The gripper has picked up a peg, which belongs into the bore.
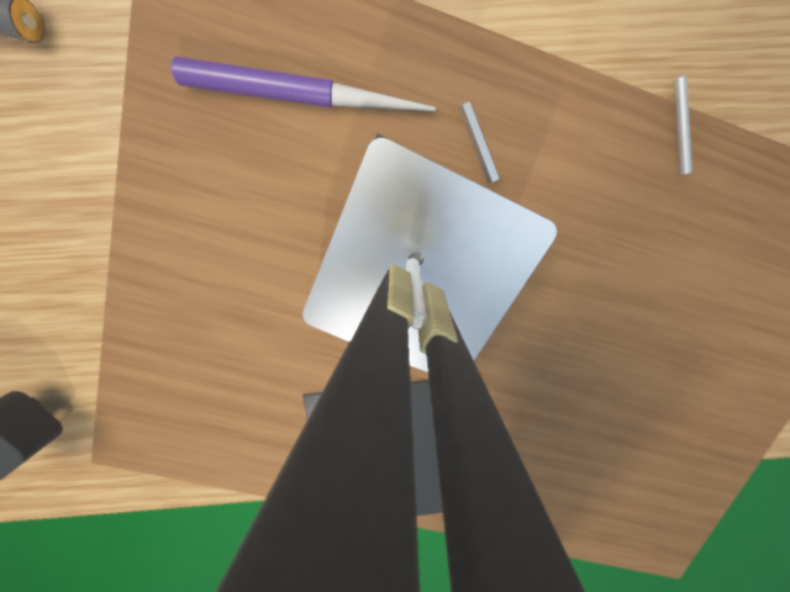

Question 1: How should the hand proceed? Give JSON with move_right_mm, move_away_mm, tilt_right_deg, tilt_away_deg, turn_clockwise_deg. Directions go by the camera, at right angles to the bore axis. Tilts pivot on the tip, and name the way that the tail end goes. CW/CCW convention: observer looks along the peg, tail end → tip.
{"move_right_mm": 1.9, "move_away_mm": 1.3, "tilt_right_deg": 0, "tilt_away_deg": 0, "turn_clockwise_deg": 0}
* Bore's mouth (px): [416, 259]
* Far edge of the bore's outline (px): [416, 266]
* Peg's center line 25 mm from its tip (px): [414, 285]
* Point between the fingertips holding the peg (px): [413, 286]
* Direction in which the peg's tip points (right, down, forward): [0.02, -0.41, 0.91]
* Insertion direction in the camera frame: [0.02, -0.41, 0.91]
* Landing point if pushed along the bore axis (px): [411, 257]
